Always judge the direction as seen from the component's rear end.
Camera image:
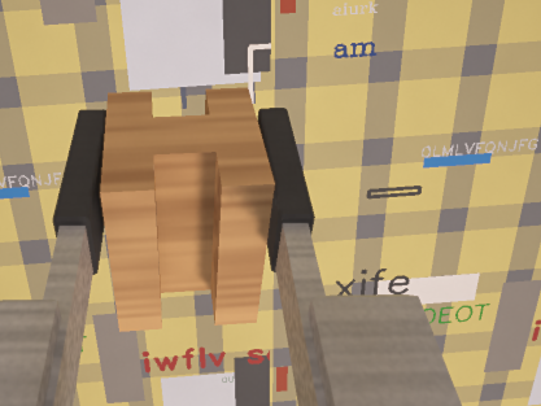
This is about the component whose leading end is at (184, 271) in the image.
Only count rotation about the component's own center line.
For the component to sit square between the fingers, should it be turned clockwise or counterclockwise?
clockwise
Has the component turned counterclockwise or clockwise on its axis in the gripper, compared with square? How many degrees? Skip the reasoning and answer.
3° counterclockwise
